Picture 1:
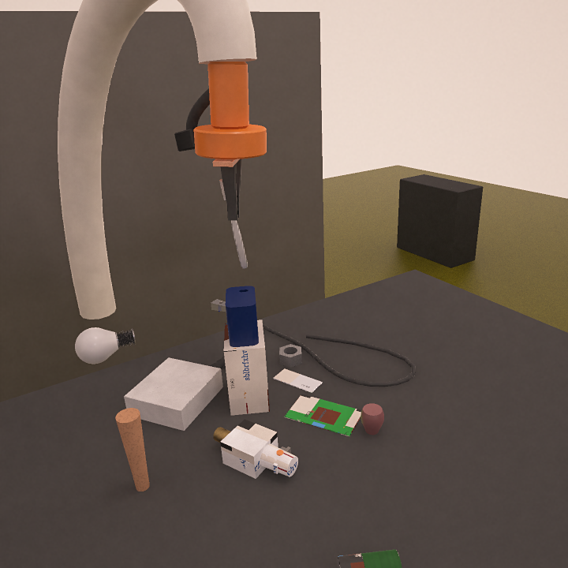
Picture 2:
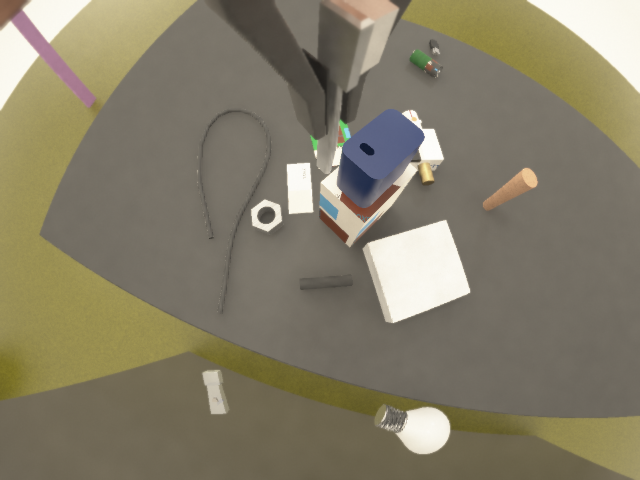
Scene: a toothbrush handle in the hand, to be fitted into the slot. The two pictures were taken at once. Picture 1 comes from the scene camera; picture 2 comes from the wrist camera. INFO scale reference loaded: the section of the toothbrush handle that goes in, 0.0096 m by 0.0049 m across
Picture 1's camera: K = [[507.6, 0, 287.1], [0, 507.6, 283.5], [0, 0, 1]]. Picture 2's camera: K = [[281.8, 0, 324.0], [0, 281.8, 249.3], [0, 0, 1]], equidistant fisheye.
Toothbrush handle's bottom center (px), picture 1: (245, 268)
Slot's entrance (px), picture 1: (243, 290)
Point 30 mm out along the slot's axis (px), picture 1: (241, 268)
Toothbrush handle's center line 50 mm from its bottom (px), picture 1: (236, 230)
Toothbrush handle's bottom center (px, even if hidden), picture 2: (323, 168)
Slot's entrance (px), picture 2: (367, 149)
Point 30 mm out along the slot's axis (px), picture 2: (376, 122)
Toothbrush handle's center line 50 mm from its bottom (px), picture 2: (328, 133)
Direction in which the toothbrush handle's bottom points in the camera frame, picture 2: [-0.04, 0.00, 1.00]
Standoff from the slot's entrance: 14.9 mm
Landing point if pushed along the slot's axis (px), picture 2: (322, 180)
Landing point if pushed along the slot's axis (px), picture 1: (246, 278)
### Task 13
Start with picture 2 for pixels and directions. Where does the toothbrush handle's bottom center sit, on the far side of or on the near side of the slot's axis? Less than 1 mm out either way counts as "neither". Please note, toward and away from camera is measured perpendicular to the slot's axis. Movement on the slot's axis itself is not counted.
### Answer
Near side
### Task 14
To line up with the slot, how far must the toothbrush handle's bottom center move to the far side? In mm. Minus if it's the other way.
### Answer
29.4
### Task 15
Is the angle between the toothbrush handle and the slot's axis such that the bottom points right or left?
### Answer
Left
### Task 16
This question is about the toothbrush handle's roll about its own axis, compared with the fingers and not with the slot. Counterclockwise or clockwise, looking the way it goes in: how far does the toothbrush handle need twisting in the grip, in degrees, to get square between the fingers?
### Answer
clockwise, 8.8 degrees
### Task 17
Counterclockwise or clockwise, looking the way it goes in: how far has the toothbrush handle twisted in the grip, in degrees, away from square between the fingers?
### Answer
counterclockwise, 8.8 degrees
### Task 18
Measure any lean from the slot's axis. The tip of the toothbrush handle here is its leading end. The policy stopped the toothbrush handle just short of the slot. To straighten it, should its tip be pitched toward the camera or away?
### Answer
Its tip should be pitched toward the camera.
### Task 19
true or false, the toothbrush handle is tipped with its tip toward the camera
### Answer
false
